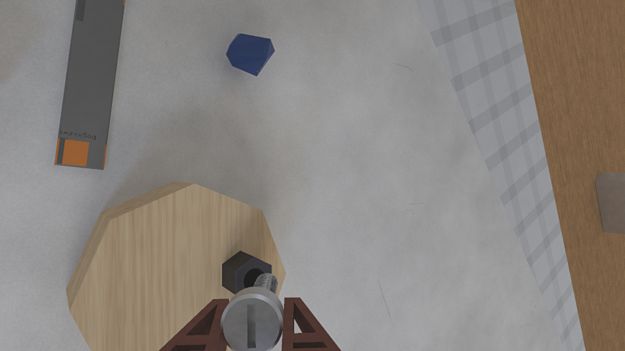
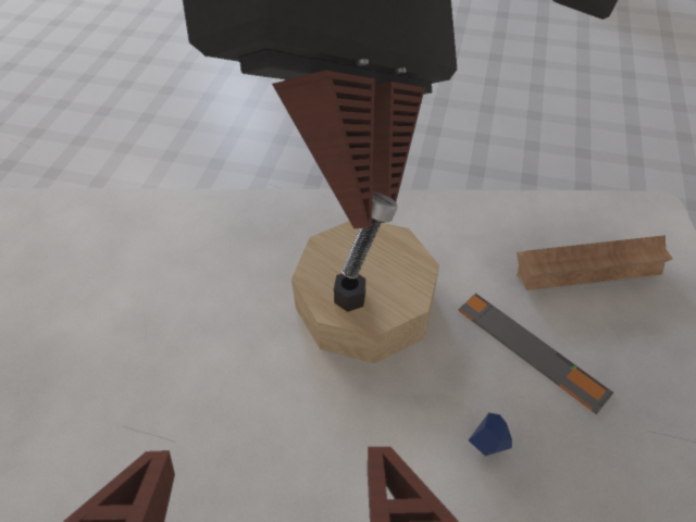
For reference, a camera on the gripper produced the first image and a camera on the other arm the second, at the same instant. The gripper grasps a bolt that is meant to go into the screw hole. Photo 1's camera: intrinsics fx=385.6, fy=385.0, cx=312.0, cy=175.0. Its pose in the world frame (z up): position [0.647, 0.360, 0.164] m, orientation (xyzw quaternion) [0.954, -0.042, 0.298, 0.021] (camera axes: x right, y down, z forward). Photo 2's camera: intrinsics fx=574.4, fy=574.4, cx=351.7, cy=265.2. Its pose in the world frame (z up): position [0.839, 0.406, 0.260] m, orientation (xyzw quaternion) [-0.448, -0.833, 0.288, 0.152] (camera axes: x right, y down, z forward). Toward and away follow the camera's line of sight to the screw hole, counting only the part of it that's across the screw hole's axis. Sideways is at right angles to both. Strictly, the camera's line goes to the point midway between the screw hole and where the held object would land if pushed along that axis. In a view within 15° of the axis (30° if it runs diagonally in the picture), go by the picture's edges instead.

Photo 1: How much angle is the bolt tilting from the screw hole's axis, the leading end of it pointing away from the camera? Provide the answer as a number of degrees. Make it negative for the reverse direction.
30
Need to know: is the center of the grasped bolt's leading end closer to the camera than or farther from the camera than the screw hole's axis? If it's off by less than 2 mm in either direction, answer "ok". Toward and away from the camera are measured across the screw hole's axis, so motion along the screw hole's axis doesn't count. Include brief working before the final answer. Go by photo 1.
Photo 1: leading end at (266, 284), screw hole at (254, 279)
Photo 2: leading end at (349, 274), screw hole at (349, 283)
Let g be the gap along the axis, d the offset away from photo 1's camera, and s the offset downward in photo 1
s ≈ -0.6 mm
In photo 1 it looks 4.4 mm out along the axis: 0.51 g + 0.86 d = 4.4
In photo 2 it looks 4.1 mm out along the axis: 0.59 g - 0.25 d + 0.77 s = 4.1
Solving: g = 7.9 mm, d = 0.4 mm
Answer: ok
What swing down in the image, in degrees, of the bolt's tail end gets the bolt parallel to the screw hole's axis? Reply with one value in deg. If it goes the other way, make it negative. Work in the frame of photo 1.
-15
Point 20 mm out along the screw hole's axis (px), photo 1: (282, 294)
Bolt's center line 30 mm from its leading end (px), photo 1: (256, 312)
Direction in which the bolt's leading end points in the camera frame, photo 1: [-0.03, 0.03, 1.00]
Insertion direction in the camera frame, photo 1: [-0.57, -0.02, 0.82]
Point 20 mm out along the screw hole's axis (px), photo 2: (349, 256)
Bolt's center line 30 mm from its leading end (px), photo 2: (374, 218)
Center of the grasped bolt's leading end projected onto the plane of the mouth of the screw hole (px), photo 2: (349, 284)
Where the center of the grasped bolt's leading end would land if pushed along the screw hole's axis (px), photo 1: (256, 278)
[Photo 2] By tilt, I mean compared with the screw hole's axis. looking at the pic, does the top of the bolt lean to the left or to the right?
right
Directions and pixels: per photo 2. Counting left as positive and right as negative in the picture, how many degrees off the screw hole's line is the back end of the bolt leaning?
-22°
